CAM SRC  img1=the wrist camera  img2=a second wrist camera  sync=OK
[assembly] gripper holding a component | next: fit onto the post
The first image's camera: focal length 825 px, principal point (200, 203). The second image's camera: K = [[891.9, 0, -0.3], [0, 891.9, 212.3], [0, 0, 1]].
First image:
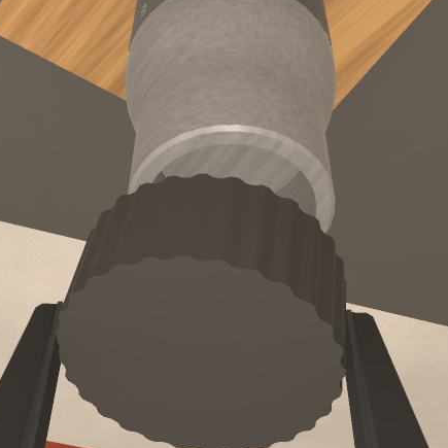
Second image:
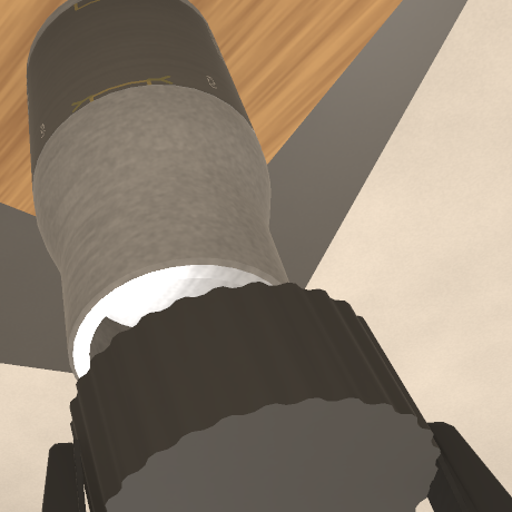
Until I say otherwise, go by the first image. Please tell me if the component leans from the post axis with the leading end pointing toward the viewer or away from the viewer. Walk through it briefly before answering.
If it were straight, the component would be seen about 47° from end-on
It's seen about 44° from end-on
Its rear end leans 47 - 44 = 3° toward the viewer, so its leading end points away from the viewer
Answer: Away
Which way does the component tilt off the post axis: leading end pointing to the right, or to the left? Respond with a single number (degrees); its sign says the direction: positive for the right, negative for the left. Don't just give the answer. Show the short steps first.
Leading end at (213, 279)
10 mm back along its center line: (204, 325)
If it were straight, that would be at (212, 328)
The difference has a component of 7.7 px to the left
At about 6.71 px/mm, that's 7.7 / 6.71 = 1.1 mm
Its rear end leans asin(1.1 / 10) = 6° that way, so its leading end points to the right
Answer: +6
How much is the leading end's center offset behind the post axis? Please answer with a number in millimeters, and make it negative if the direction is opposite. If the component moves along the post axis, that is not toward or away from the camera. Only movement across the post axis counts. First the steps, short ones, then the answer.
The first image: leading end at (213, 279), post at (230, 211)
The second image: leading end at (221, 393), post at (185, 349)
Let g be the gap along the axis, d the offset away from the first image's camera, and s the offset to the right in the first image
s ≈ -2.8 mm
In the first image it looks 10.7 mm out along the axis: 0.67 g + 0.74 d + 0.01 s = 10.7
In the second image it looks 6.6 mm out along the axis: 0.74 g - 0.66 d - 0.11 s = 6.6
Solving: g = 11.9 mm, d = 3.8 mm
Answer: +3.8
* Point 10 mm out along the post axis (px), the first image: (230, 254)
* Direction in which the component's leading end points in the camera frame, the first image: [0.14, -0.62, 0.77]
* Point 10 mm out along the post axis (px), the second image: (197, 402)
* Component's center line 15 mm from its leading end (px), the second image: (260, 490)
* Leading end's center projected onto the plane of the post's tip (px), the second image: (204, 330)
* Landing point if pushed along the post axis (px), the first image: (214, 228)
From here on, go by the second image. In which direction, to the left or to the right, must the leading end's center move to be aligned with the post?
Left
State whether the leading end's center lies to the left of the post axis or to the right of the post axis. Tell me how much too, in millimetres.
Right, 3.4 mm
